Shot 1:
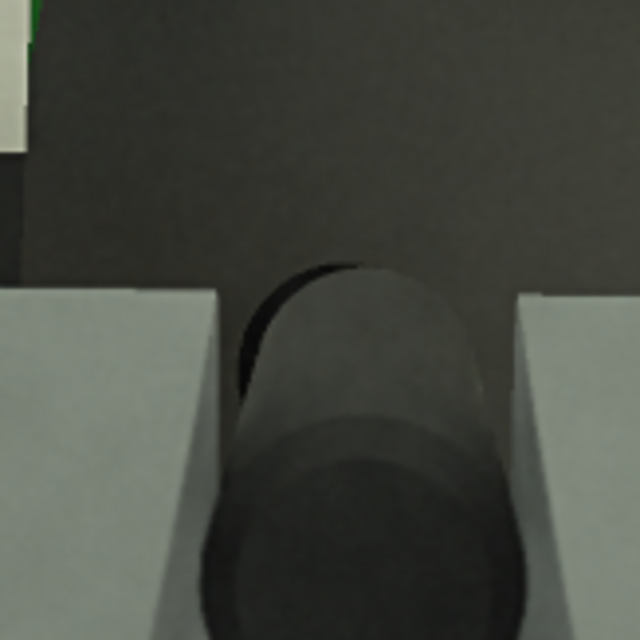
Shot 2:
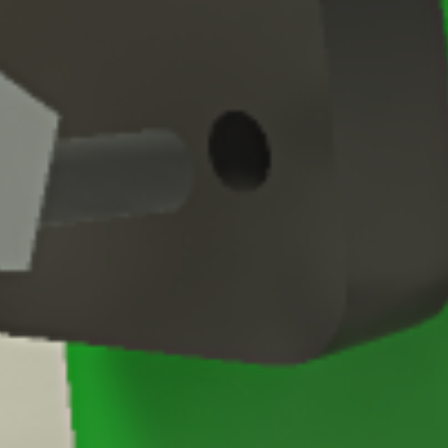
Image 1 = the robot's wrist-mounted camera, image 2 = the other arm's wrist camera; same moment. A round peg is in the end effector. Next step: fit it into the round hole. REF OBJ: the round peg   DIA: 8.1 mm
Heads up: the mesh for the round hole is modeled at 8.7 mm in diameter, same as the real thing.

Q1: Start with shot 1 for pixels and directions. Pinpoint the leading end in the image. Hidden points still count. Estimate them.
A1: (366, 375)
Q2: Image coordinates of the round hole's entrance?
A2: (344, 371)
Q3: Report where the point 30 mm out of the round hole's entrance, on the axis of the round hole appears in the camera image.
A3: (416, 393)
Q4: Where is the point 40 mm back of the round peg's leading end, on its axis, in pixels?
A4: (363, 582)
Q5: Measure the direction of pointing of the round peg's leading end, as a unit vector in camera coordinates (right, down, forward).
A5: [0.00, 0.09, 1.00]
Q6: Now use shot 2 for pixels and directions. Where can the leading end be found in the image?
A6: (168, 170)
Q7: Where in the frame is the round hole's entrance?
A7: (239, 151)
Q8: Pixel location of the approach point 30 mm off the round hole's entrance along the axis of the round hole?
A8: (28, 203)
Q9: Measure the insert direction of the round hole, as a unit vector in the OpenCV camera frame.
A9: [0.71, -0.08, 0.70]
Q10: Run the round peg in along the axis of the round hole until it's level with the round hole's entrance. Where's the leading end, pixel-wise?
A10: (239, 152)
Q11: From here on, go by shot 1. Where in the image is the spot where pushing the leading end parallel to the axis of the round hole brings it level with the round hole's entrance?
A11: (345, 369)
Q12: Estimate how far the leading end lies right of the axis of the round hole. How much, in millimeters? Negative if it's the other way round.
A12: 0.0
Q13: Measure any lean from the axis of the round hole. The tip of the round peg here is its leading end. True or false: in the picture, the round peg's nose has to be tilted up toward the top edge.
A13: False
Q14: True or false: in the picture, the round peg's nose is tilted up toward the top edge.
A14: True
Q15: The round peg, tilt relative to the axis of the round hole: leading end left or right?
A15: Right
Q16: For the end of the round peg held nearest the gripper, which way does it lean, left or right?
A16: left
